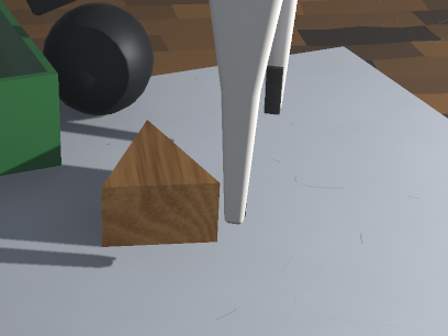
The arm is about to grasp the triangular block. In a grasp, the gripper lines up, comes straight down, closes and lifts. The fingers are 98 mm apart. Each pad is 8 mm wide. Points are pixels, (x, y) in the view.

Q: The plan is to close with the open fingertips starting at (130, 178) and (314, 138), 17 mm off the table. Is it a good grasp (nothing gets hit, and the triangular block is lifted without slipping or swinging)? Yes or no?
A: No
